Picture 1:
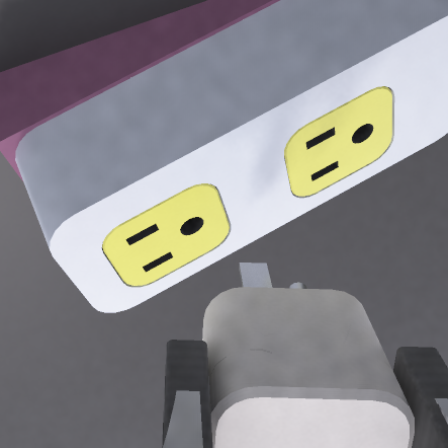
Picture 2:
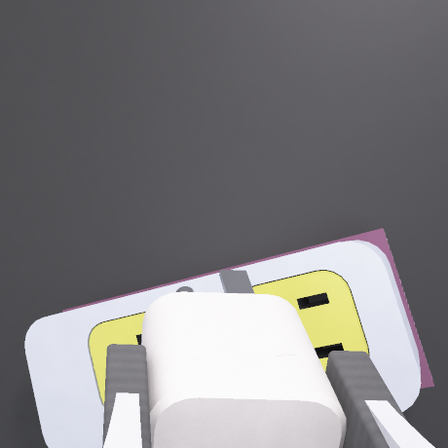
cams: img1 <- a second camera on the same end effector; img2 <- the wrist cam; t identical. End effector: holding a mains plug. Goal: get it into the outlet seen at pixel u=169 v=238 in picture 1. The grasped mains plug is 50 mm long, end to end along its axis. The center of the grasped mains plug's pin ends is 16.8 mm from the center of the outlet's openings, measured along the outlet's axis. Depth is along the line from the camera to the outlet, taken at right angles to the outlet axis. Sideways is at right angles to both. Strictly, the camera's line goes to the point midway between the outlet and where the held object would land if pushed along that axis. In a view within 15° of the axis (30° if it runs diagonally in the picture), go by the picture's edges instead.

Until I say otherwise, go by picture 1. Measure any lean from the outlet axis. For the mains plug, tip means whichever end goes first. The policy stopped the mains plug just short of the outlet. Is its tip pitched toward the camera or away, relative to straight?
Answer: Its tip is pitched away from the camera.
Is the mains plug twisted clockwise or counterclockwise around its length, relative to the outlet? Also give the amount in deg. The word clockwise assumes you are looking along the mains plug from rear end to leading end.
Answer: 22.6 deg clockwise
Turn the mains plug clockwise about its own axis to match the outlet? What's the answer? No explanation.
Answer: No
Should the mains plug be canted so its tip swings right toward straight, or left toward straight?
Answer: Left
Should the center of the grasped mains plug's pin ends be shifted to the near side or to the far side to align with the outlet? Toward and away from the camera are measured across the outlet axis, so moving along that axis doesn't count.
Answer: Near side
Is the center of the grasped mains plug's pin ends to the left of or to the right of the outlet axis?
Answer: Right
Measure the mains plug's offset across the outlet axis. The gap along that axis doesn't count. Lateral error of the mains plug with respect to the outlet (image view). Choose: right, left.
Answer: Right
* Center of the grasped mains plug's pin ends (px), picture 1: x=272, y=289
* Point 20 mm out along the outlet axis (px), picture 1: x=207, y=305
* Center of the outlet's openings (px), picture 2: x=300, y=330
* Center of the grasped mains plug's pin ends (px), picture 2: x=209, y=294
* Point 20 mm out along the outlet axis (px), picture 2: x=286, y=342
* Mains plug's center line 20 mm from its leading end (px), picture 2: x=220, y=342
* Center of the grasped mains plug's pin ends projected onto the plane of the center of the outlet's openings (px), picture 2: x=227, y=288
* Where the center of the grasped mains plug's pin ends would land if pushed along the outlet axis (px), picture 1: x=239, y=237
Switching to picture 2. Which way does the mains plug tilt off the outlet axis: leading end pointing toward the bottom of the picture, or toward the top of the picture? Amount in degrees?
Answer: 25.3 deg up
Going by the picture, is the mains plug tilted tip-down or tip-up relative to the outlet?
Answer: tip-up
